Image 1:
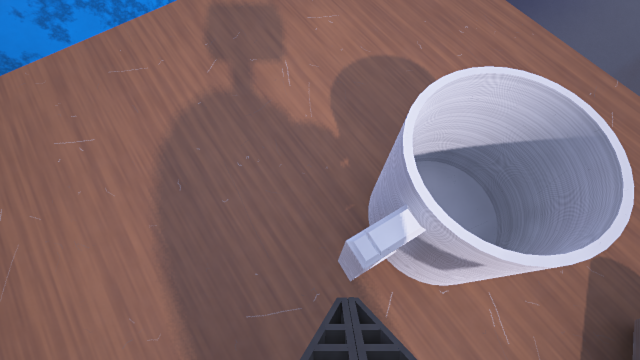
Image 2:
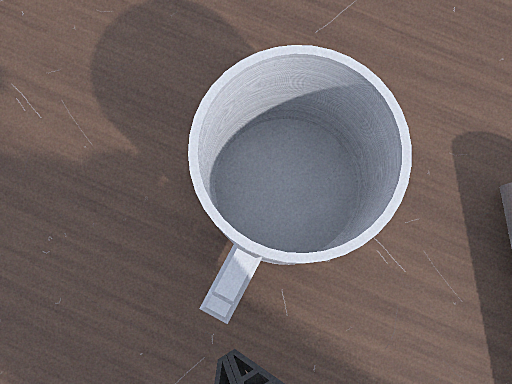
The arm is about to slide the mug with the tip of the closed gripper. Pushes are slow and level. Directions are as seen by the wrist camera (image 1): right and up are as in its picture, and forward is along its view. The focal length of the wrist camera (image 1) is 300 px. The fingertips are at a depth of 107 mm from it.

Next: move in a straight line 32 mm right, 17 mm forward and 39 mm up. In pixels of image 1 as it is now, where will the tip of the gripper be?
(421, 197)

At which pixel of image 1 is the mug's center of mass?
(448, 203)

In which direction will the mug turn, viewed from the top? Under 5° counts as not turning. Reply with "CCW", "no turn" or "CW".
CW
